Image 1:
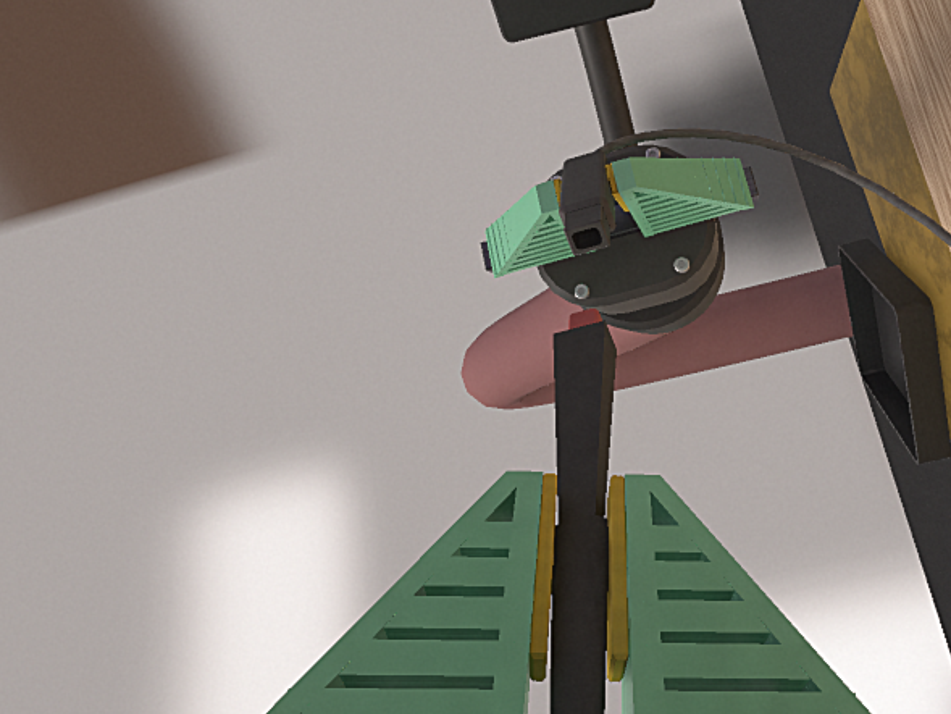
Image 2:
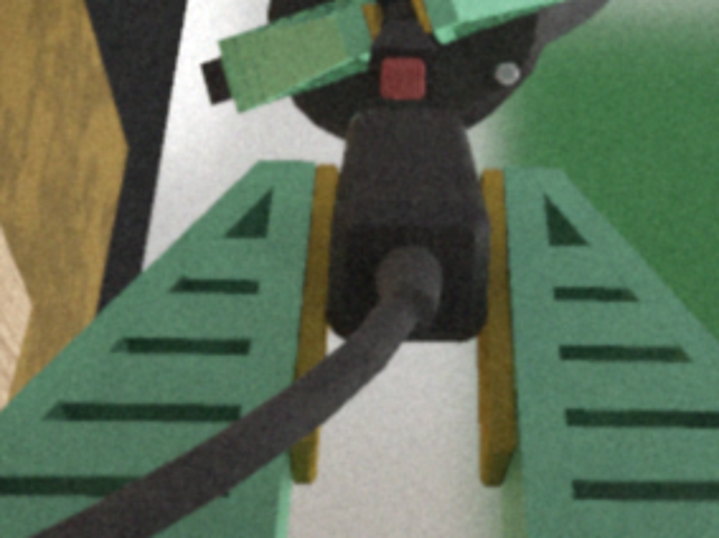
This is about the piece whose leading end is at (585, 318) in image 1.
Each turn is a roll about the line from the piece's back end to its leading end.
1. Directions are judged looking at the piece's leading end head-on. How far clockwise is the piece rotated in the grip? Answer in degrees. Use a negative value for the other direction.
21
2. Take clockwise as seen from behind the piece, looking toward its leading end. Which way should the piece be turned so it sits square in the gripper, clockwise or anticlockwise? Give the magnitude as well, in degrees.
Clockwise, 21°
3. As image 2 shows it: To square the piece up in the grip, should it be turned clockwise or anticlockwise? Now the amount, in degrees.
Anticlockwise, 21°
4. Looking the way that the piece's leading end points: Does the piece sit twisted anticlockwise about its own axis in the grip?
Yes
